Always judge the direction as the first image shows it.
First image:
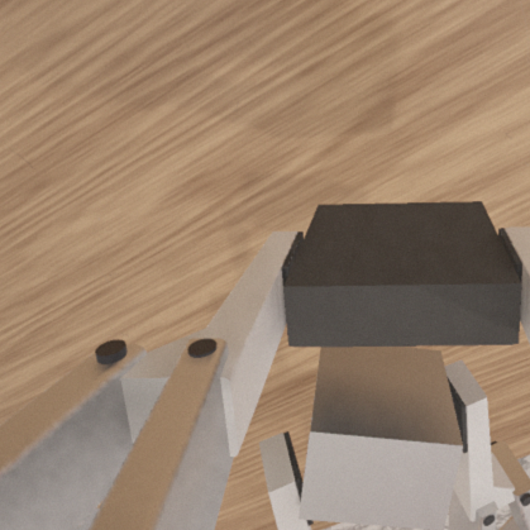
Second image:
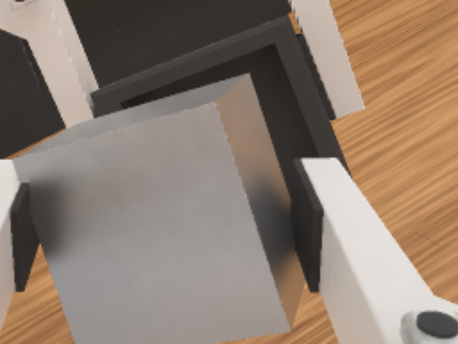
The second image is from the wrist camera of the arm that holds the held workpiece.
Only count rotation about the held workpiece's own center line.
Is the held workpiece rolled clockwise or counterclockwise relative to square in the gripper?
clockwise

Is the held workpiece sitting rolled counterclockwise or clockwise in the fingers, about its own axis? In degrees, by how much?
clockwise, 19 deg

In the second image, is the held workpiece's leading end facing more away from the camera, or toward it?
away
